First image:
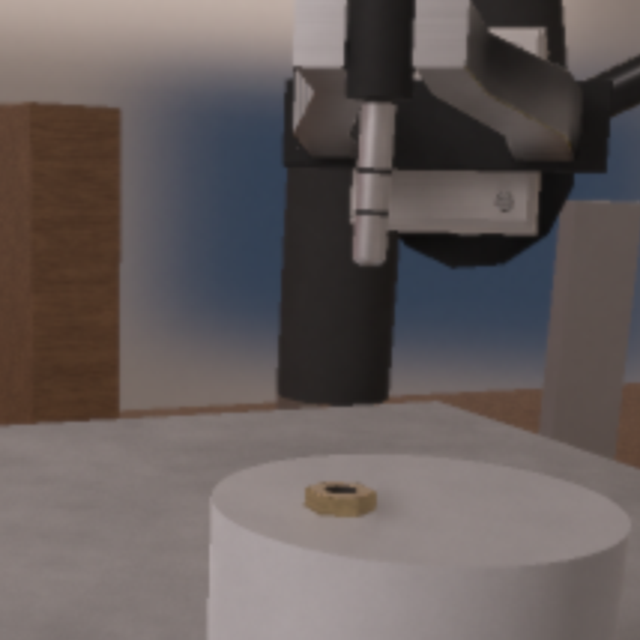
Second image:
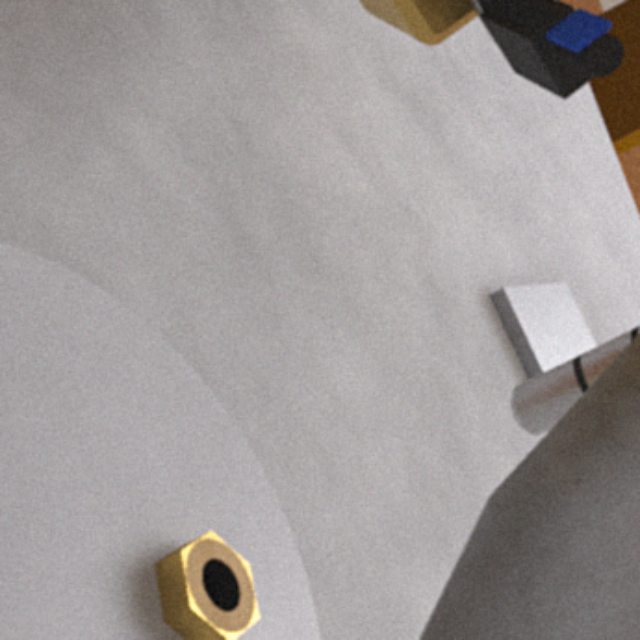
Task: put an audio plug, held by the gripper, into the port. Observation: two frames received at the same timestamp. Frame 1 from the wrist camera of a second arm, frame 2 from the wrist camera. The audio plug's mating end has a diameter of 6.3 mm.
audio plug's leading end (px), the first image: [368, 264]
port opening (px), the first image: [340, 489]
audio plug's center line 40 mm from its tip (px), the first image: [382, 41]
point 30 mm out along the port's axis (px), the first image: [349, 338]
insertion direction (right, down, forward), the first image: [-0.05, 0.96, 0.26]
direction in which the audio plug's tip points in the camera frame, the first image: [-0.05, 0.97, 0.23]
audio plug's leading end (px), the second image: [520, 413]
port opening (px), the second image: [221, 585]
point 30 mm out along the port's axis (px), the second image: [431, 478]
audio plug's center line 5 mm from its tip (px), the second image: [557, 396]
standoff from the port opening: 44.3 mm
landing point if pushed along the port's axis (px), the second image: [204, 575]
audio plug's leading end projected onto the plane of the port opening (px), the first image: [355, 489]

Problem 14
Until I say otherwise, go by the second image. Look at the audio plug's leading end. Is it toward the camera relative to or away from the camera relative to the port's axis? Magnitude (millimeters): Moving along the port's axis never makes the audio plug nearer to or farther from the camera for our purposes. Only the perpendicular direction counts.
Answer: toward, 2.1 mm

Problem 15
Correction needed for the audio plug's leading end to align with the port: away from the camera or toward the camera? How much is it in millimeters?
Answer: away, 2.1 mm

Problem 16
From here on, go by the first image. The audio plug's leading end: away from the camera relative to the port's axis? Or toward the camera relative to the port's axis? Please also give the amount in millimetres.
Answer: away, 0.5 mm

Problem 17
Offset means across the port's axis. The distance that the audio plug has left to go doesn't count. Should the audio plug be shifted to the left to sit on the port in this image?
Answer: Yes

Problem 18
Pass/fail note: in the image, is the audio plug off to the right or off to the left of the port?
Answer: Off to the right

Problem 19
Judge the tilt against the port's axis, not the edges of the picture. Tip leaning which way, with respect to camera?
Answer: Toward the camera.

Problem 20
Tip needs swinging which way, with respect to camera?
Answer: Away from the camera.
